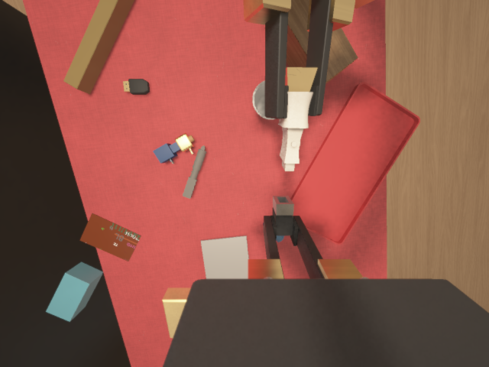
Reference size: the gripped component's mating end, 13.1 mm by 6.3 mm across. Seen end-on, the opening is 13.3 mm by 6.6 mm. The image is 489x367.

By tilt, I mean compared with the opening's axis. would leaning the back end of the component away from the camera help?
yes
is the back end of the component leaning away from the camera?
no
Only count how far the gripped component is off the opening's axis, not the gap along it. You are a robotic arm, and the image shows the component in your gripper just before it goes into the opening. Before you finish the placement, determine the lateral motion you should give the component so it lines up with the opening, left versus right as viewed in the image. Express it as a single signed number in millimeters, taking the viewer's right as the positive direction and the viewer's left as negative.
-2.4 mm
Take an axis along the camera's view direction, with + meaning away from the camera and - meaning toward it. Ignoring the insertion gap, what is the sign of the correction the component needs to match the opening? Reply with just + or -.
-
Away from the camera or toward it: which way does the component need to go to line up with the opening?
toward
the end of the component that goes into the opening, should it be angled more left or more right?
right
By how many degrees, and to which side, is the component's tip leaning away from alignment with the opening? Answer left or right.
3 degrees, left
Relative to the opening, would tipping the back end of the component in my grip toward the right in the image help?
No
